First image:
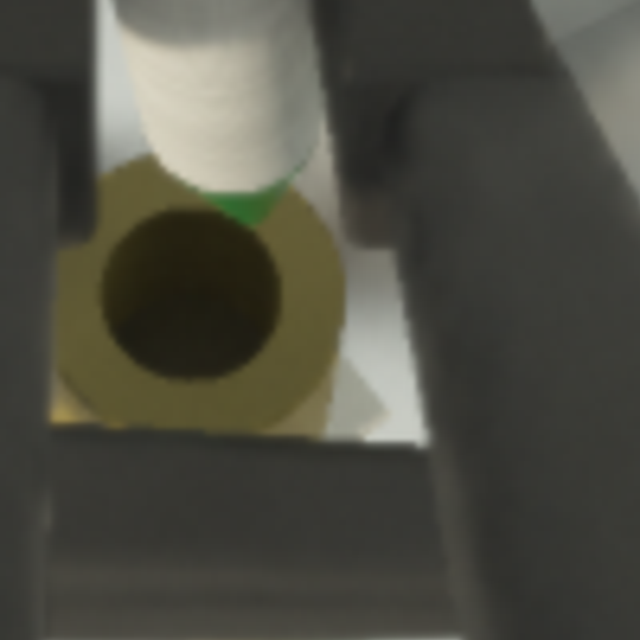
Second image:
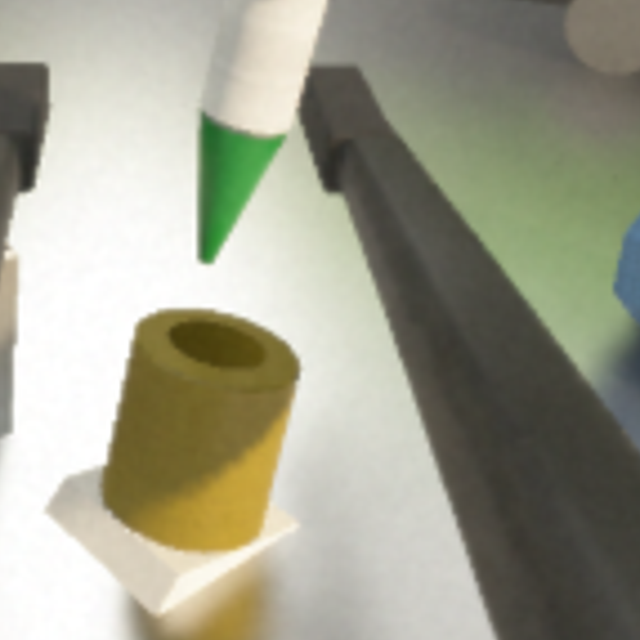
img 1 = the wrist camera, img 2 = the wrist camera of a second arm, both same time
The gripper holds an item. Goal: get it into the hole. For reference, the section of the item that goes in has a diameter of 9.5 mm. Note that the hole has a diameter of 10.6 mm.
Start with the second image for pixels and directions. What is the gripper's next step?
Tilt the item's rear end 2 deg to the left and 5 deg away from the viewer, pivoting on its tip. Move the item 3.2 mm to the right and 2.7 mm toward the viewer. Then slide it straight in.
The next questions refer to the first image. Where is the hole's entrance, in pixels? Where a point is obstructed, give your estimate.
[191, 293]
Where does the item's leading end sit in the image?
[252, 209]
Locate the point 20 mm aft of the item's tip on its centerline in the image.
[230, 86]
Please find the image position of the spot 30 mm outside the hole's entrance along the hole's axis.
[200, 106]
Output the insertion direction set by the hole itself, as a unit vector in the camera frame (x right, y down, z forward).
[0.00, 0.45, 0.89]
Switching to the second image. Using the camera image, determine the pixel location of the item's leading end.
[205, 261]
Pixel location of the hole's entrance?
[217, 344]
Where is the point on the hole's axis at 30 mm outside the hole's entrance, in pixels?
[279, 72]
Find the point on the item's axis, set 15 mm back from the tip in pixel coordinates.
[239, 133]
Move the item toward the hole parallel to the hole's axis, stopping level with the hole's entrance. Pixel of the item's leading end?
[190, 326]
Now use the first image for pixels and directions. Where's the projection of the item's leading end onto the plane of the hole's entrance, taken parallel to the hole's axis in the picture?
[248, 253]
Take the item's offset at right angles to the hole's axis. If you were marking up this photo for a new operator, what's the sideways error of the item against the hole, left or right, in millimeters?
Right, 3.2 mm
